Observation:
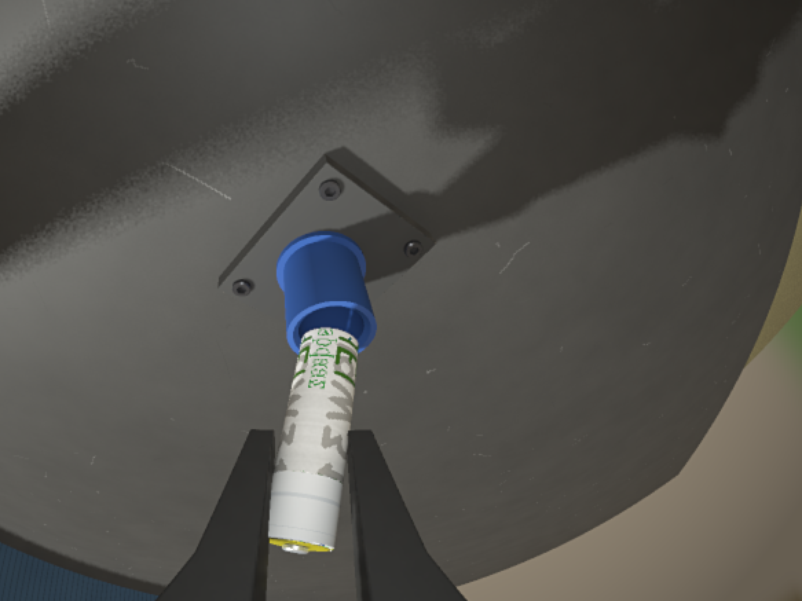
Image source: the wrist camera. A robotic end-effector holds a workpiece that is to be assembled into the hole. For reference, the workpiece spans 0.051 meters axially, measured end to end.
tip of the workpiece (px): (330, 344)
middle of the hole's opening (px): (332, 333)
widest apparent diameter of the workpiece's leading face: 57 px
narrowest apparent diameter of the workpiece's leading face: 32 px
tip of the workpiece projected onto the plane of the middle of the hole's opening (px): (329, 338)
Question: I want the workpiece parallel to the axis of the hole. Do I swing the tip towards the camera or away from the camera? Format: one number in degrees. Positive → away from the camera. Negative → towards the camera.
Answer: +5
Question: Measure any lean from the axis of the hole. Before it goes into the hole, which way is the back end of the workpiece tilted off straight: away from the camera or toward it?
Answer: The back end is tilted 5° away from the camera.
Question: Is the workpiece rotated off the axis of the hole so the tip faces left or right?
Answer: right
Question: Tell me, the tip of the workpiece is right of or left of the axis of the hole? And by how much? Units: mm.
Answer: 0.9 mm left
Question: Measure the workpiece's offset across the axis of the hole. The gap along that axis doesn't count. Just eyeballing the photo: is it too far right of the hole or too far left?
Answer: It's too far left.
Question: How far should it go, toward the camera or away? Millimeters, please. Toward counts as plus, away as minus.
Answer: +1.6 mm
